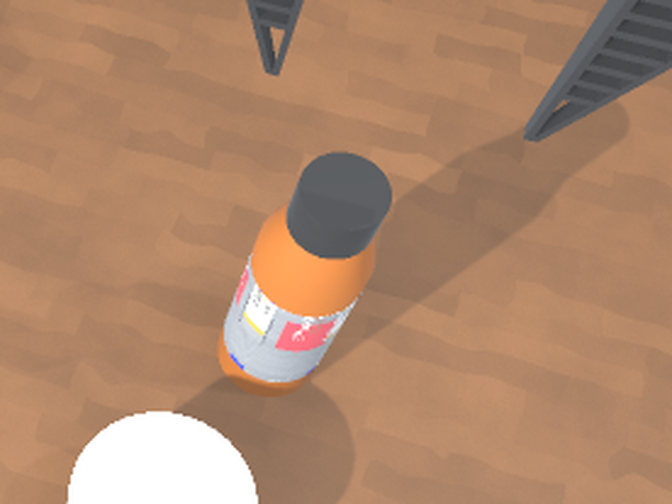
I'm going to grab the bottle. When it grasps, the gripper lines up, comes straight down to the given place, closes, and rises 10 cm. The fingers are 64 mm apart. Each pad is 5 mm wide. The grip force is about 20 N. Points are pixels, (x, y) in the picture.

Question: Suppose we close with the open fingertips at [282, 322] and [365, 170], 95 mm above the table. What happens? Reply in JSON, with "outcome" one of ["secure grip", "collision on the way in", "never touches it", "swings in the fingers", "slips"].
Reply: {"outcome": "secure grip"}
